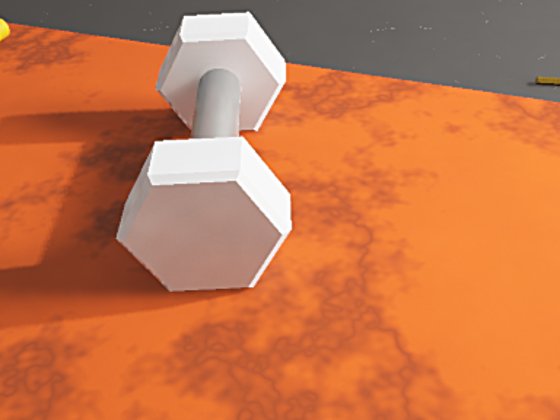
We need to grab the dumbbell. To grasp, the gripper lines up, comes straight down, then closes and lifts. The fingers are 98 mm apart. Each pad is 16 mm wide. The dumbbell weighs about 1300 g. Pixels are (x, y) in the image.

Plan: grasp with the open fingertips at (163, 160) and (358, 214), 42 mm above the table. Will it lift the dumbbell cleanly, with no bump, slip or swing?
No
